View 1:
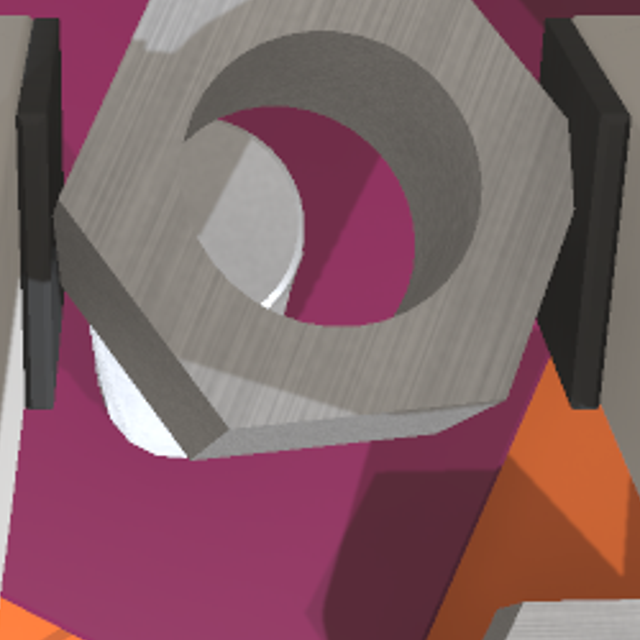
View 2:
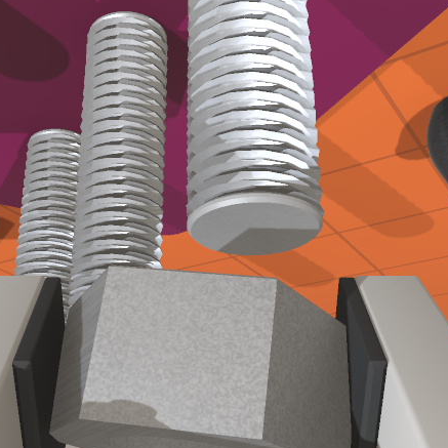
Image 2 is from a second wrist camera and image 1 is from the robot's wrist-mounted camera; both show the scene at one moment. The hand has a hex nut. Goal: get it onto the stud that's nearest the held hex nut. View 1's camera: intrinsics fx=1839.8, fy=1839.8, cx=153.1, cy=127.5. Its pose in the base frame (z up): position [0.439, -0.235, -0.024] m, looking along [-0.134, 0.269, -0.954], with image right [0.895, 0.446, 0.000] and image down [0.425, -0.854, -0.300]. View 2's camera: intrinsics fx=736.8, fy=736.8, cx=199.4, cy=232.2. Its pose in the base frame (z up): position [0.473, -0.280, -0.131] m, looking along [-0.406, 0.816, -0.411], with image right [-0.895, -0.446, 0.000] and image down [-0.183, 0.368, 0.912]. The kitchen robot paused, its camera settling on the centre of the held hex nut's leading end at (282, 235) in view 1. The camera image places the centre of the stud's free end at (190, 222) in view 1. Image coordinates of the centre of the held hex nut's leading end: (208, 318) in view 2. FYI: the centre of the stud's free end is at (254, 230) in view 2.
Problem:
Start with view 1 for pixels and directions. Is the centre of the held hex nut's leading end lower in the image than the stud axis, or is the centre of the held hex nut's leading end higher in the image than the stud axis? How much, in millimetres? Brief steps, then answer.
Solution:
Leading end at (282, 235), stud at (190, 222)
Gap along the axis ≈ 14.3 mm
Pushed straight on, it lands at (271, 277)
Its miss has a component of 54.7 px down in the image
Scale that way ≈ 11.67 px/mm
Offset = 54.7 / 11.67 = 4.7 mm
Answer: 4.7 mm lower
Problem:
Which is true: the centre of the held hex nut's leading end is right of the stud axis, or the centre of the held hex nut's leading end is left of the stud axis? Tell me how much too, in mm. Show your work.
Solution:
Leading end at (282, 235), stud at (190, 222)
Gap along the axis ≈ 14.3 mm
Pushed straight on, it lands at (271, 277)
Its miss has a component of 80.3 px right
Scale that way ≈ 11.99 px/mm
Offset = 80.3 / 11.99 = 6.7 mm
Answer: 6.7 mm right
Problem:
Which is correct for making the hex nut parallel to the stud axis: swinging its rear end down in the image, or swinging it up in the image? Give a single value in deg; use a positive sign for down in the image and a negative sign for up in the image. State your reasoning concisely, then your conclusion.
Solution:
Leading end at (282, 235)
10 mm back along its center line: (310, 201)
If it were straight, that would be at (292, 200)
The difference has a component of 0.8 px down in the image
At about 13.71 px/mm, that's 0.8 / 13.71 = 0.1 mm
Its rear end leans asin(0.1 / 10) = 1° that way, so its leading end points up in the image
Answer: -1
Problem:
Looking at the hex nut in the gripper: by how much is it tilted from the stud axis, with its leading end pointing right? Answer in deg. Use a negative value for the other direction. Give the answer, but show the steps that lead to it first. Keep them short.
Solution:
Leading end at (282, 235)
10 mm back along its center line: (310, 201)
If it were straight, that would be at (292, 200)
The difference has a component of 18.6 px right
At about 14.19 px/mm, that's 18.6 / 14.19 = 1.3 mm
Its rear end leans asin(1.3 / 10) = 7° that way, so its leading end points left
Answer: -7
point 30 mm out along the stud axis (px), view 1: (198, 112)
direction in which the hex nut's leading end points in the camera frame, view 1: [-0.13, 0.29, 0.95]
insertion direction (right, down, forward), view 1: [0.00, 0.30, 0.95]
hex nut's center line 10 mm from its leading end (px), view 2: (197, 395)
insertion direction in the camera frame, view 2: [0.00, -0.91, 0.41]
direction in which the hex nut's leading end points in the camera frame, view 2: [0.13, -0.90, 0.41]
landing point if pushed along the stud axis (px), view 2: (207, 216)
